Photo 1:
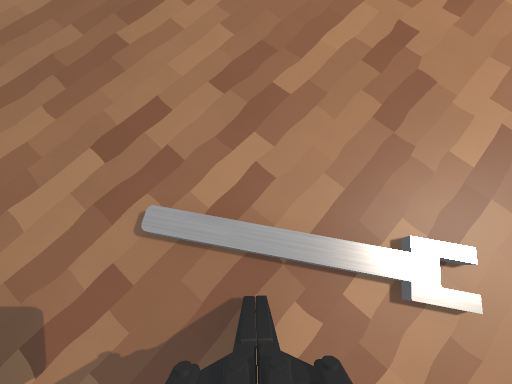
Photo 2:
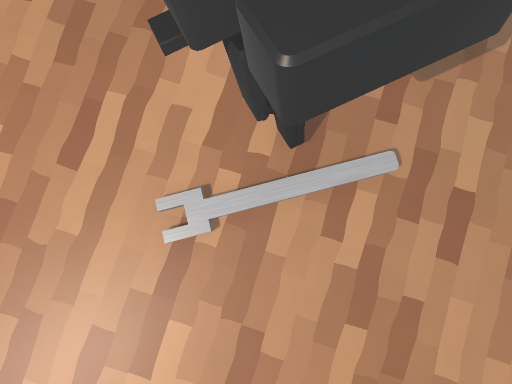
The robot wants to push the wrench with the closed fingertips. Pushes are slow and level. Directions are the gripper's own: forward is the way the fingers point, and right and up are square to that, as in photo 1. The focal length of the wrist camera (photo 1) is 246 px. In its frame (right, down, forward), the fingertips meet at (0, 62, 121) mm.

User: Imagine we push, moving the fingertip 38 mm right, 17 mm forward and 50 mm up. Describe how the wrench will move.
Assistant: It slides, and turns clockwise by about 25° (seen from above).

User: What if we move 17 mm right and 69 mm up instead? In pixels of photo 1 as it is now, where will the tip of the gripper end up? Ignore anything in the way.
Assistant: (285, 177)
